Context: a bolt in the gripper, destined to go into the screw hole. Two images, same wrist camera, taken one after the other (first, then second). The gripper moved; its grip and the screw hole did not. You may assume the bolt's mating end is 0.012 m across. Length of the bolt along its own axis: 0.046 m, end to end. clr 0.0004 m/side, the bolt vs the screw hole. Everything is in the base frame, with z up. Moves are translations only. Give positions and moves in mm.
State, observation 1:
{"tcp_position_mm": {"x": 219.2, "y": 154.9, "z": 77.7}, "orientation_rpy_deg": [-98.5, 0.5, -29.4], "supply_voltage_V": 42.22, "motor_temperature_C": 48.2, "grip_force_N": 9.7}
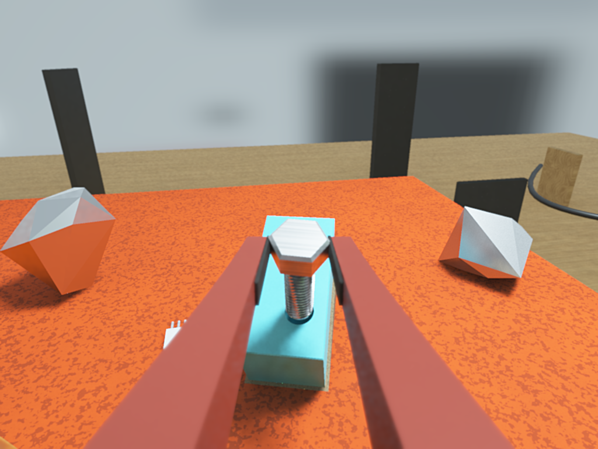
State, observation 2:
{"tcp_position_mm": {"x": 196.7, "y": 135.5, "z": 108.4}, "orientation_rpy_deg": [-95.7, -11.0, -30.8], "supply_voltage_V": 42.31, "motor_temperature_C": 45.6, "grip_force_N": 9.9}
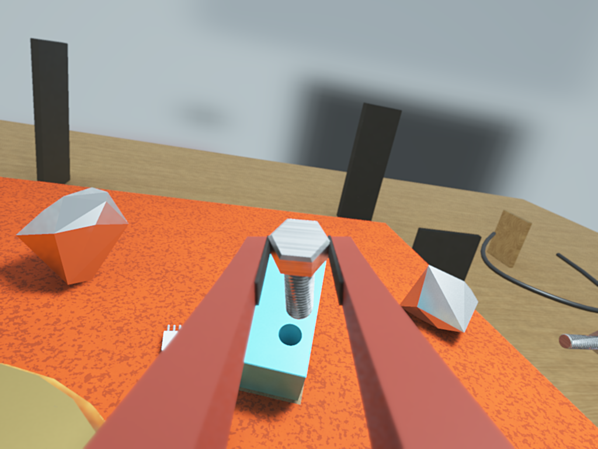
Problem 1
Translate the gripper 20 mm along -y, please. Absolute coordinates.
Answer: {"x": 196.7, "y": 115.5, "z": 108.4}
